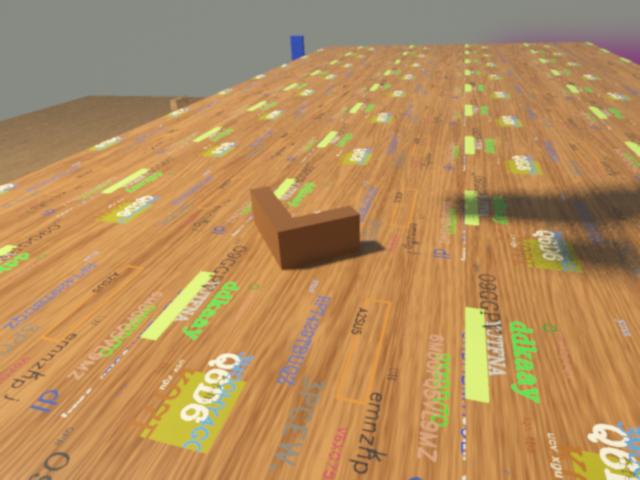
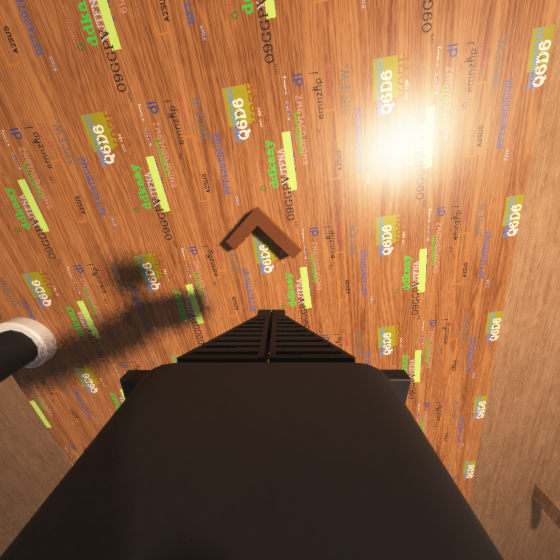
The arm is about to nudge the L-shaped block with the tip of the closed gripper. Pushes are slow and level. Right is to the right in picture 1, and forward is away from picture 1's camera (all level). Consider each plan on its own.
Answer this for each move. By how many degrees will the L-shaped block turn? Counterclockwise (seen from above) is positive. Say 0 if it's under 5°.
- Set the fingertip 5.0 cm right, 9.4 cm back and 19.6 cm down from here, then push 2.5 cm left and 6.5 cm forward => 37
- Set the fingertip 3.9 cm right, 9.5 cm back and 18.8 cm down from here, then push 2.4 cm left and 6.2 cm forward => 25
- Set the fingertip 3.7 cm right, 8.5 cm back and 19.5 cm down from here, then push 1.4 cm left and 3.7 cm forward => 15
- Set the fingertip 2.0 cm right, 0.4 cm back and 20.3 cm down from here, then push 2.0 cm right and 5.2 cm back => -35
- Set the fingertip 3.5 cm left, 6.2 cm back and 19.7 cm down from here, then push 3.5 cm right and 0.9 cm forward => 30
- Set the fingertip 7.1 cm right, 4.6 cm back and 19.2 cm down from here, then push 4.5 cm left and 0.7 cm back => -18
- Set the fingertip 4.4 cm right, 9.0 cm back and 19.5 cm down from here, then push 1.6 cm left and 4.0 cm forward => 16
